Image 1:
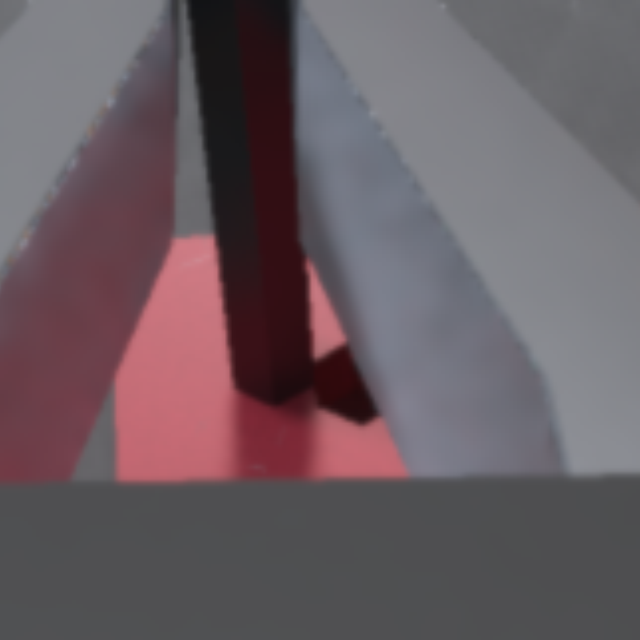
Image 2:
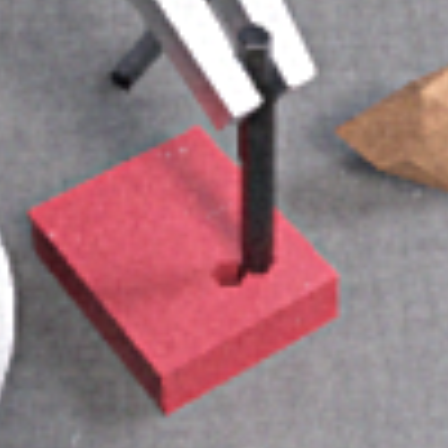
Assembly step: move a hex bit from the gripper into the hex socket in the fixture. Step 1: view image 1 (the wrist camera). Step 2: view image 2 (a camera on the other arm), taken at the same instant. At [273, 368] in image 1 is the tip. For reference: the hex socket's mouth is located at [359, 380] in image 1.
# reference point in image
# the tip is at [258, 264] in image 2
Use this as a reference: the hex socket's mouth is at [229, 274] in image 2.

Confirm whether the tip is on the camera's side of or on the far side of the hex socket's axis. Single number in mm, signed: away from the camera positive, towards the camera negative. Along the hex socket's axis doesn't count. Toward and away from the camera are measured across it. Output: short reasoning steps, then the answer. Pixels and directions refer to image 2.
Image 2: tip at [258, 264], hex socket at [229, 274]
Image 1: tip at [273, 368], hex socket at [359, 380]
Let g be the gap along the axis, d the offset away from image 2's camera, and s the offset to the right in image 2
s ≈ 5.7 mm
In image 2 it looks 1.7 mm out along the axis: 0.62 g + 0.78 d - 0.01 s = 1.7
In image 1 it looks 1.1 mm out along the axis: 0.47 g - 0.75 d + 0.46 s = 1.1
Solving: g = 0.2 mm, d = 2.1 mm
Final answer: 2.1
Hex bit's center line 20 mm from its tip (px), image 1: [259, 222]
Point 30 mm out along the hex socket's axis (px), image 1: [349, 152]
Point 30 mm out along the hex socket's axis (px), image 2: [225, 170]
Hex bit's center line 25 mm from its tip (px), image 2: [257, 179]
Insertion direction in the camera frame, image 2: [0.00, 0.65, 0.76]
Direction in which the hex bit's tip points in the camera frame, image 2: [0.00, 0.65, 0.76]
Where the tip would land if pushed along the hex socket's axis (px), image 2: [258, 264]
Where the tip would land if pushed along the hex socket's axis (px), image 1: [273, 369]
